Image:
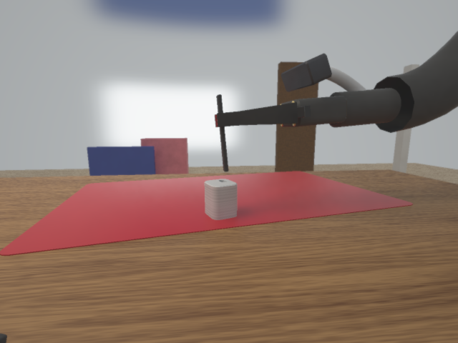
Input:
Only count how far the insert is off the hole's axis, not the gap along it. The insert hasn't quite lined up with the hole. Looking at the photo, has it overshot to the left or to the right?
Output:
It has overshot to the right.
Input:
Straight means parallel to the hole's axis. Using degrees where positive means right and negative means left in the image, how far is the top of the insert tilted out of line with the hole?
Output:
-5°
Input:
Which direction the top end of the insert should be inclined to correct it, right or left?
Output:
It should be inclined to the right.
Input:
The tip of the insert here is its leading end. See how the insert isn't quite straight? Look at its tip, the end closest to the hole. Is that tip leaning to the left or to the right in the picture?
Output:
Right
